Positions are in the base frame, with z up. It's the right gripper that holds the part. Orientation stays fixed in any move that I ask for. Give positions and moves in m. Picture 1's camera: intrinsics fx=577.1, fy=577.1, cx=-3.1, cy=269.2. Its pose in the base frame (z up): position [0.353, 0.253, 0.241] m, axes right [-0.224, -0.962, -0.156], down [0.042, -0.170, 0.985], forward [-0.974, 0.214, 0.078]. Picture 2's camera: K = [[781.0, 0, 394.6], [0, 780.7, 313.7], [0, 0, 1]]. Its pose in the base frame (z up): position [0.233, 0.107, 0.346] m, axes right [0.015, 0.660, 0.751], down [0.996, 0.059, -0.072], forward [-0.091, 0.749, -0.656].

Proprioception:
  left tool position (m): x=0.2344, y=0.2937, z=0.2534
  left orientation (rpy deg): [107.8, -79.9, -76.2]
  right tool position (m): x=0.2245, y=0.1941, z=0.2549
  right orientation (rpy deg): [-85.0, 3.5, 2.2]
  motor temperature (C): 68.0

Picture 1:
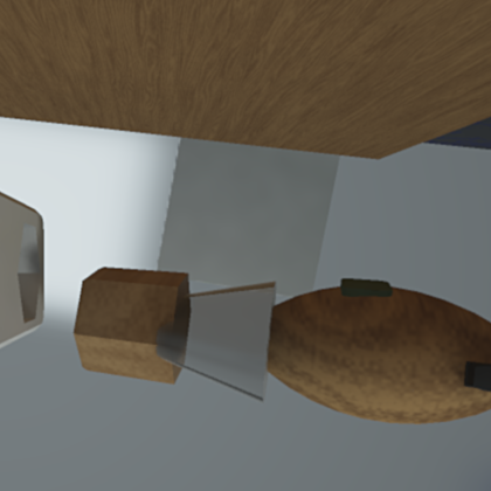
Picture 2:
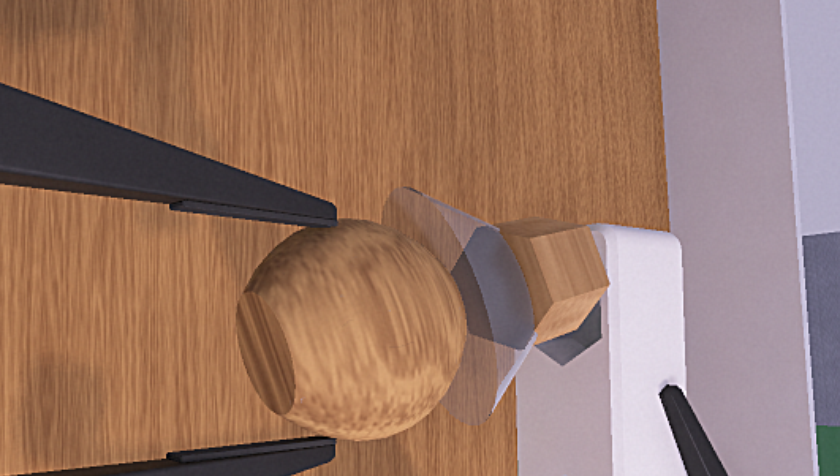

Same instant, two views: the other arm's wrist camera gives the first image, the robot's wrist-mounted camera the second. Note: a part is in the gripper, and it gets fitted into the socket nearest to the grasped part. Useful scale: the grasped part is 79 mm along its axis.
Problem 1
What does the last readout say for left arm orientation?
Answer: [107.8, -79.9, -76.2]
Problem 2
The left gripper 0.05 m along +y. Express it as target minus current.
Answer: x=0.0000, y=0.0500, z=0.0000
